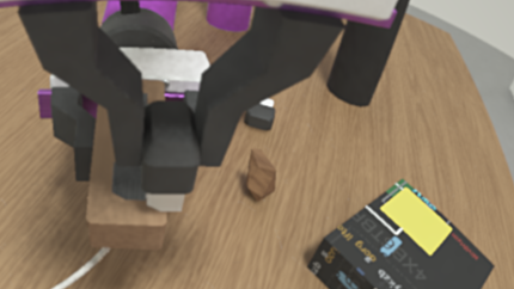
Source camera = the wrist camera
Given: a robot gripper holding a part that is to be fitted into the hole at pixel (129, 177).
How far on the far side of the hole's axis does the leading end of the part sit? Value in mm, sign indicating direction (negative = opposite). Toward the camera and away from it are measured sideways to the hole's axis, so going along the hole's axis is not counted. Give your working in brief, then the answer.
Tip at (162, 189), hole at (129, 177)
Gap along the axis ≈ 0.2 mm
Pushed straight in, it lands at (162, 189)
Its miss has a component of 9.4 px nearer to the camera
Scale that way ≈ 2.11 px/mm
Offset = 9.4 / 2.11 = 4.5 mm
So: -4.5
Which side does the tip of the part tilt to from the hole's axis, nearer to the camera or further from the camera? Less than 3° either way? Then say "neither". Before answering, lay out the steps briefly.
Tip at (162, 189)
30 mm back along its center line: (169, 137)
If it were straight, that would be at (169, 137)
The difference has a component of 0.3 px nearer to the camera
At about 2.28 px/mm, that's 0.3 / 2.28 = 0.1 mm
Its back end leans asin(0.1 / 30) = 0° that way
So: neither
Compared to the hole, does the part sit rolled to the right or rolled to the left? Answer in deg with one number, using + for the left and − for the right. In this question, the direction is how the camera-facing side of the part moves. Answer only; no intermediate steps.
-3
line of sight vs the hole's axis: 36°
